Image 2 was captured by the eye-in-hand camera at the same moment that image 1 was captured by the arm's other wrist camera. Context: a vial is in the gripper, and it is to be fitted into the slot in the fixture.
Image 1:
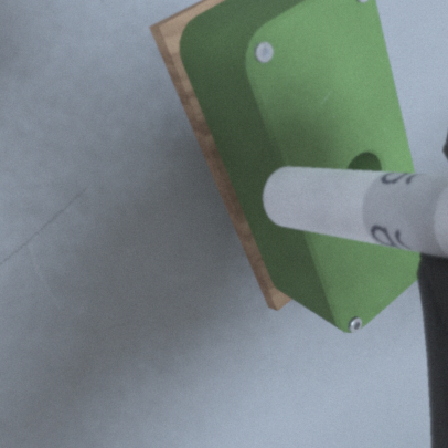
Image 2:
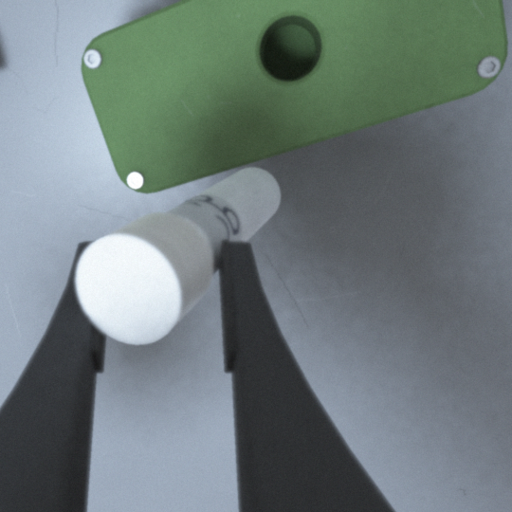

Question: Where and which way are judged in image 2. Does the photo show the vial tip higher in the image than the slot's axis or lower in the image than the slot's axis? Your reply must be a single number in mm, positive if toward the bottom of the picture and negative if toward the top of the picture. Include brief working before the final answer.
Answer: Tip at x=253, y=195, slot at x=290, y=49
Gap along the axis ≈ 9.2 mm
Pushed straight in, it lands at x=255, y=188
Its miss has a component of 139.6 px toward the bottom of the picture
Scale that way ≈ 3.83 px/mm
Offset = 139.6 / 3.83 = 36.4 mm
Answer: +36.4
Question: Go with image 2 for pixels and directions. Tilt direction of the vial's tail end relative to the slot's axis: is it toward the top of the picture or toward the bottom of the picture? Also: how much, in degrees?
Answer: 0 degrees
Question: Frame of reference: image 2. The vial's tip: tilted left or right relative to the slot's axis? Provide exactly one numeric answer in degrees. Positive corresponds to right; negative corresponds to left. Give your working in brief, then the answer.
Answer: Tip at x=253, y=195
50 mm back along its center line: x=185, y=247
If it were straight, that would be at x=239, y=250
The difference has a component of 55.6 px left
At about 5.23 px/mm, that's 55.6 / 5.23 = 10.6 mm
Its tail end leans asin(10.6 / 50) = 12° that way, so its tip points right
Answer: +12
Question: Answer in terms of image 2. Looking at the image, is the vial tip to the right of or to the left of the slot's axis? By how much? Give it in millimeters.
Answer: Left, 7.0 mm
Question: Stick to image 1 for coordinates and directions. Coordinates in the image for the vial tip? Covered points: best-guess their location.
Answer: x=285, y=196
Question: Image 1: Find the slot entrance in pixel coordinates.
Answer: x=365, y=179
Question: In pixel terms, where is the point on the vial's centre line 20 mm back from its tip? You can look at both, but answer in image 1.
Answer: x=337, y=202
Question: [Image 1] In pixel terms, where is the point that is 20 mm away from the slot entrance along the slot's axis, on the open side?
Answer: x=416, y=197
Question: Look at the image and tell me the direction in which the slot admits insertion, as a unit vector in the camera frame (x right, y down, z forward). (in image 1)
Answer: [-0.57, -0.27, 0.77]
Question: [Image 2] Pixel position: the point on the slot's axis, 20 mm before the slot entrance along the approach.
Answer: x=291, y=45
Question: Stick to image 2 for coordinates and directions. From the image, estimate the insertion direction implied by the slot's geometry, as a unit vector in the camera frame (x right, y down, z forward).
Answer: [0.18, -0.36, 0.91]
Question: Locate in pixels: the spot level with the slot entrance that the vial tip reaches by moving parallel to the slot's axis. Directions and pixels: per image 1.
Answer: x=264, y=186
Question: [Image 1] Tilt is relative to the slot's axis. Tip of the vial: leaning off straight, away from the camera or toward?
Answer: Away
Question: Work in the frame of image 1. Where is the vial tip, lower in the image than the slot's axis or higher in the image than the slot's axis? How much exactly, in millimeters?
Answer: Lower, 12.3 mm
